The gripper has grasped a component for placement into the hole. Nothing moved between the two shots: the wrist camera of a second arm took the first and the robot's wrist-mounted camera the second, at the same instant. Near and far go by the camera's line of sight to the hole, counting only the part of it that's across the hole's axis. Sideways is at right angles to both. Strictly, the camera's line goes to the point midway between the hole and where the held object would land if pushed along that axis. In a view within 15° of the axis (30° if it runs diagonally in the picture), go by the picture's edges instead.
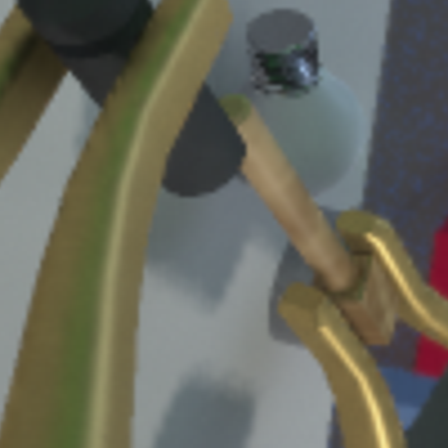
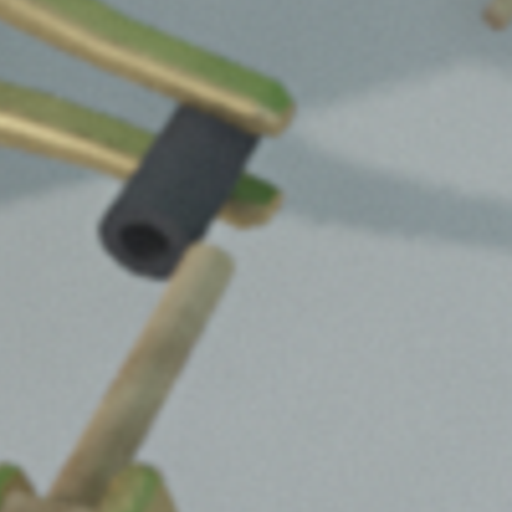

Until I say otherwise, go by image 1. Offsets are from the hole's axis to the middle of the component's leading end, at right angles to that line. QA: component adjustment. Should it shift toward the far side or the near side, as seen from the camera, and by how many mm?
Near side, 4 mm
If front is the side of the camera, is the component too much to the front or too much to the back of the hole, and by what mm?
Too much to the back, 4 mm.
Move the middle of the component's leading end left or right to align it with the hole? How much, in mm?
5 mm left
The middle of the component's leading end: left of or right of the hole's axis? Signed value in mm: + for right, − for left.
5
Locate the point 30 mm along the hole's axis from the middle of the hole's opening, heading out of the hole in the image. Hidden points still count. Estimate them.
(302, 295)
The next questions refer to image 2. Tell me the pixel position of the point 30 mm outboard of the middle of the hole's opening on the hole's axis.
(14, 451)
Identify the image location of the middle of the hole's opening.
(144, 243)
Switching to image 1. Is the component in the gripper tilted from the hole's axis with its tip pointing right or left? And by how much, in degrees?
0 deg
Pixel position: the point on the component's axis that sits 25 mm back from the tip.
(307, 228)
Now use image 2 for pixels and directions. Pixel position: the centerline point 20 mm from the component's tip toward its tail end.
(139, 390)
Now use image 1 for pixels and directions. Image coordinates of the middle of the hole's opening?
(202, 159)
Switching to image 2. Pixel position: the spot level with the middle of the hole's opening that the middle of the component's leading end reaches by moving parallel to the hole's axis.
(214, 258)
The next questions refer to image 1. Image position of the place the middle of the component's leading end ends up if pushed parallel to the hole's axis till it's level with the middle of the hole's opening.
(226, 107)
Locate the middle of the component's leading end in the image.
(226, 108)
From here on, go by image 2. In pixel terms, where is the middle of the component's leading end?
(213, 259)
